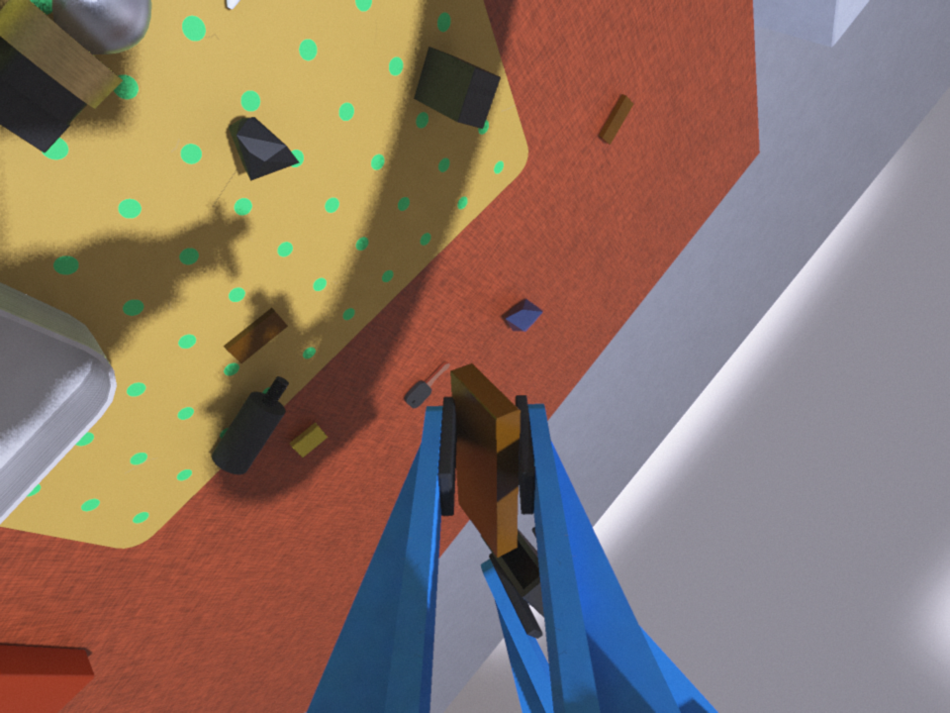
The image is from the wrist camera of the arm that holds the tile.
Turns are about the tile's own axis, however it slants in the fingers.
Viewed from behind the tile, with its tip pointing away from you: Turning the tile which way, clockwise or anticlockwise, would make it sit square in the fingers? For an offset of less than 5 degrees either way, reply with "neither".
clockwise
